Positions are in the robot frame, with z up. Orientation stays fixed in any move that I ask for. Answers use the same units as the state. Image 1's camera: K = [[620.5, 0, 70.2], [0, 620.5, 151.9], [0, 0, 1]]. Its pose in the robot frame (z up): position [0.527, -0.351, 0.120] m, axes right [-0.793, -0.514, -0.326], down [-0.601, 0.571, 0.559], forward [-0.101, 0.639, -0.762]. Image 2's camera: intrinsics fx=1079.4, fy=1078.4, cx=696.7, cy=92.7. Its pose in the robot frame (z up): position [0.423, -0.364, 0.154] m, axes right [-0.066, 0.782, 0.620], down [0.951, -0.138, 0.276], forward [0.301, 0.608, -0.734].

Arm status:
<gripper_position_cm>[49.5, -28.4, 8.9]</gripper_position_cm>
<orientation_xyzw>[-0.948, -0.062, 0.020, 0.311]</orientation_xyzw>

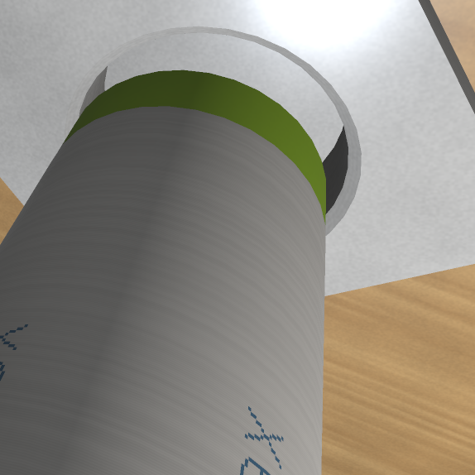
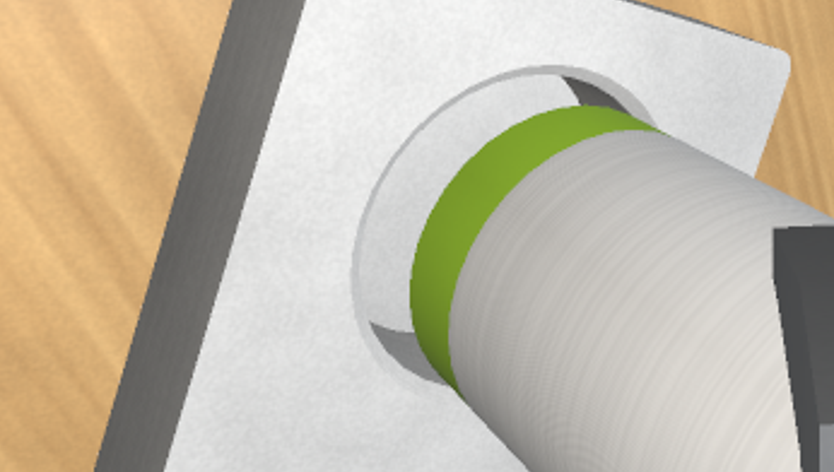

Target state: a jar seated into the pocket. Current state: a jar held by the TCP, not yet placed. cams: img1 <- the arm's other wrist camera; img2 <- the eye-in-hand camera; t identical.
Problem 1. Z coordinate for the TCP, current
8.9

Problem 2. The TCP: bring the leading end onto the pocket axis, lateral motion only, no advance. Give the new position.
[49.4, -28.6, 8.9]

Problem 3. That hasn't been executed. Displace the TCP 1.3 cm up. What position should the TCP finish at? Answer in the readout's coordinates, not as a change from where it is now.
[49.5, -28.4, 10.2]
